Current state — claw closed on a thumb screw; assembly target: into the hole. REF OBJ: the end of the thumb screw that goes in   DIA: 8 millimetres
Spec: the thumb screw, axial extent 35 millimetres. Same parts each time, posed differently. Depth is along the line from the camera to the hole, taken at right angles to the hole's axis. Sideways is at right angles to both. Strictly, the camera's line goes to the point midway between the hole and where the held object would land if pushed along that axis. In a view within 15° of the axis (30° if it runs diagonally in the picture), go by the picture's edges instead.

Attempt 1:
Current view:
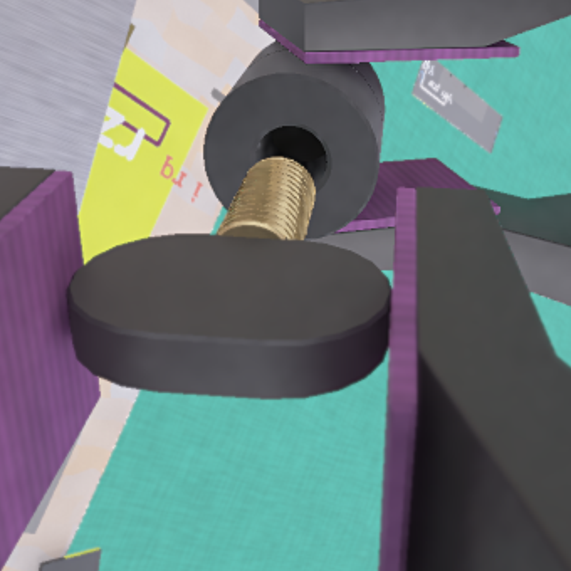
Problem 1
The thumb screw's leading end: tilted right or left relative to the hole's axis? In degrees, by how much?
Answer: 0 degrees
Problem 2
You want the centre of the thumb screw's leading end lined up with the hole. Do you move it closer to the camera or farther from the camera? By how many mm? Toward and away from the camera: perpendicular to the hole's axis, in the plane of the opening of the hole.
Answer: 0.0 mm
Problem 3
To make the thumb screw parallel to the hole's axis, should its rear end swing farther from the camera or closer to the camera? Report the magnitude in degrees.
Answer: 0 degrees
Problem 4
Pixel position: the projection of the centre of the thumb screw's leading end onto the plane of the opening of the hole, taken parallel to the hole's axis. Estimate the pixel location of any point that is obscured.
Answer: [290, 161]
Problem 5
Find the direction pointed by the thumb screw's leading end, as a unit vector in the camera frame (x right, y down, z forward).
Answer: [0.03, -0.44, 0.90]

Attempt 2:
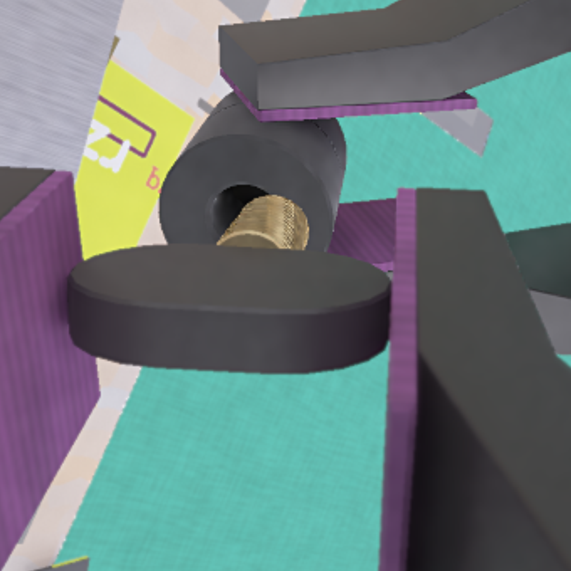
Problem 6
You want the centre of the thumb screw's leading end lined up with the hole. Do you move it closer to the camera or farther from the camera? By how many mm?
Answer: farther, 3.5 mm
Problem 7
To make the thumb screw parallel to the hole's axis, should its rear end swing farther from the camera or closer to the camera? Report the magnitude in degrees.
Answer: farther, 11 degrees
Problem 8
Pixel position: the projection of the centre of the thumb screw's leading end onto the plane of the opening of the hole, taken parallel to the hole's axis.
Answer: [282, 204]
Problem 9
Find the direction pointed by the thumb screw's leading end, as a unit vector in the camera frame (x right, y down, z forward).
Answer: [-0.01, -0.26, 0.97]

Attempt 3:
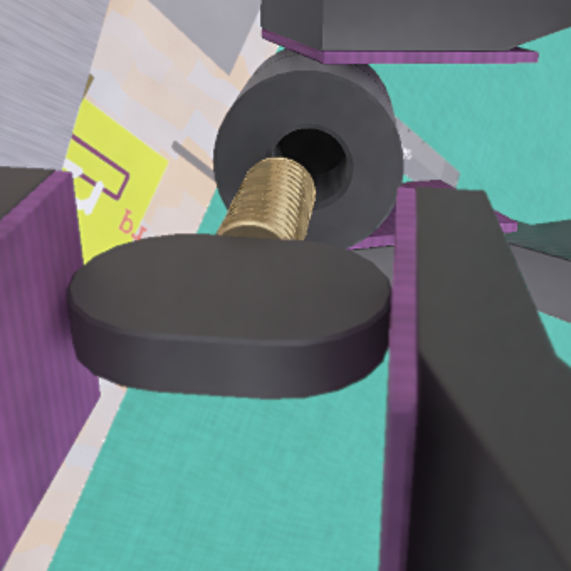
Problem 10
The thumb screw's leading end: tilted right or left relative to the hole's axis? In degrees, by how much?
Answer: right, 3 degrees
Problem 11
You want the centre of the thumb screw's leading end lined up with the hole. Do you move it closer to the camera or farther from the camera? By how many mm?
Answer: closer, 2.8 mm
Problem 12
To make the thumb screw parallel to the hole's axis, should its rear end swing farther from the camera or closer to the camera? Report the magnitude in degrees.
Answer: closer, 5 degrees
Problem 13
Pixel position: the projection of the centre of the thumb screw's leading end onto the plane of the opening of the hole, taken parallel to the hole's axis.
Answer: [280, 186]
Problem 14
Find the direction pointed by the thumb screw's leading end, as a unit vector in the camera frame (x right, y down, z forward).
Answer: [0.03, -0.44, 0.90]
